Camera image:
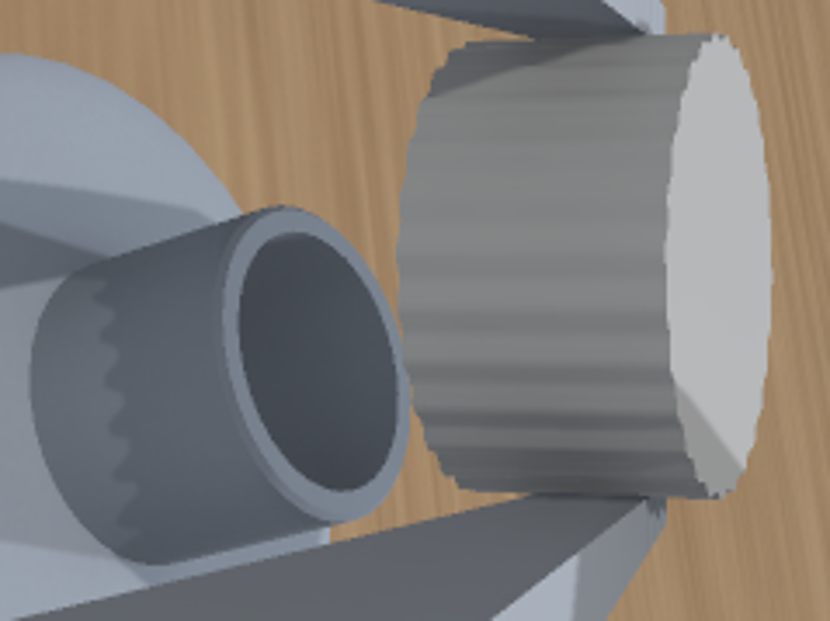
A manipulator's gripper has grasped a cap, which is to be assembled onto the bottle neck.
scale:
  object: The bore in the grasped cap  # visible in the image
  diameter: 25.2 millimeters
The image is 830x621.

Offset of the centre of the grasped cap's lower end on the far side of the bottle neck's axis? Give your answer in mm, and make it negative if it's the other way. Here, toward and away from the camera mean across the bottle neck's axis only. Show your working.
Leading end at [481, 266], bottle neck at [322, 360]
Gap along the axis ≈ 17.4 mm
Pushed straight on, it lands at [269, 328]
Its miss has a component of 42.2 px nearer to the camera
Scale that way ≈ 8.02 px/mm
Offset = 42.2 / 8.02 = 5.3 mm
So: -5.3

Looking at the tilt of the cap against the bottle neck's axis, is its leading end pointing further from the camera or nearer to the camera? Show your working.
If it were straight, the cap would be seen about 62° from end-on
It's seen about 70° from end-on
Its tail end leans 70 - 62 = 8° further from the camera, so its leading end points nearer to the camera
So: nearer

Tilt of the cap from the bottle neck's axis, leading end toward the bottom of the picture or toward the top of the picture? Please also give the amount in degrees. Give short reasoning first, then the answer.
Leading end at [481, 266]
10 mm back along its center line: [627, 266]
If it were straight, that would be at [614, 227]
The difference has a component of 40.8 px toward the bottom of the picture
At about 15.56 px/mm, that's 40.8 / 15.56 = 2.6 mm
Its tail end leans asin(2.6 / 10) = 15° that way, so its leading end points toward the top of the picture
So: up, 15 deg

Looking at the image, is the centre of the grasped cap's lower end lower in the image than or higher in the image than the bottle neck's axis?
higher
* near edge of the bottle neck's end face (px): [233, 387]
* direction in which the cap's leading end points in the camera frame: [-0.96, 0.01, 0.28]
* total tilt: 17 deg
